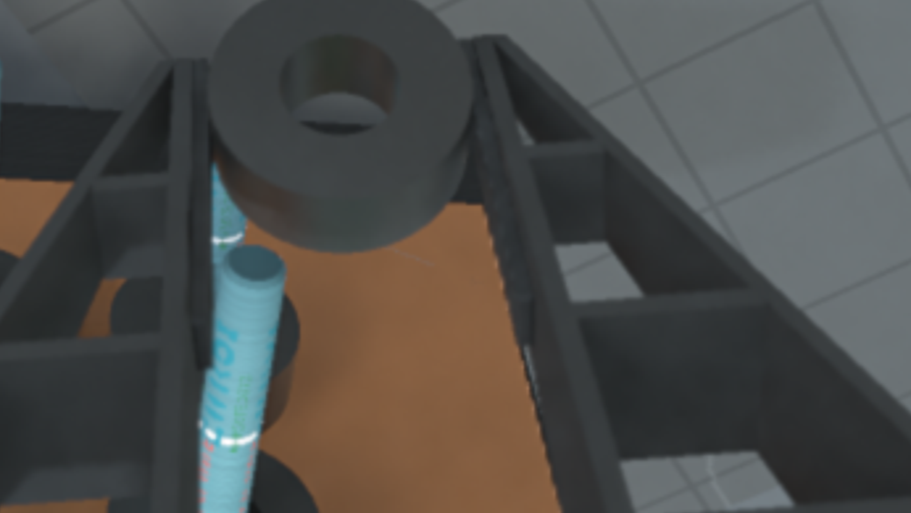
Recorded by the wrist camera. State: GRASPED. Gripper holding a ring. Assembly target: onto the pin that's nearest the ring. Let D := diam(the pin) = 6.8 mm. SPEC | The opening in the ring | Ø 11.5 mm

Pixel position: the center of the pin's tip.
x=254, y=262
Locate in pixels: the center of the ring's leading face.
x=339, y=141
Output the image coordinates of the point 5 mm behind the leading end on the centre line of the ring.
x=339, y=113
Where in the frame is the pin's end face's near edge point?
x=251, y=281
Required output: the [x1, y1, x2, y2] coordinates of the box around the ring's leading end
[213, 39, 466, 254]
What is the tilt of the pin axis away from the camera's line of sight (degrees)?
47.9°
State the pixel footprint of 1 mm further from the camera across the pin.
6.6
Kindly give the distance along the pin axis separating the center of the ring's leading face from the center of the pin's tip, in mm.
18 mm
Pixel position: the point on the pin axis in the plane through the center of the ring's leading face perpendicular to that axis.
x=276, y=122
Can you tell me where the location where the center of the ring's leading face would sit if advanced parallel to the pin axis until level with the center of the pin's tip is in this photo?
x=314, y=282
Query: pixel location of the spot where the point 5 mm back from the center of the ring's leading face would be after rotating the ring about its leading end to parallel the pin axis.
x=346, y=101
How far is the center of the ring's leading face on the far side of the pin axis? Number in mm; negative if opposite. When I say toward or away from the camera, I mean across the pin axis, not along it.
-1
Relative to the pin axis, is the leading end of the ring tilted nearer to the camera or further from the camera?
further
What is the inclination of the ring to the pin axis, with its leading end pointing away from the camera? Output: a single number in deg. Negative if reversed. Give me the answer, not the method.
19.1
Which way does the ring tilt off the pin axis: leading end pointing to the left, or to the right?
right
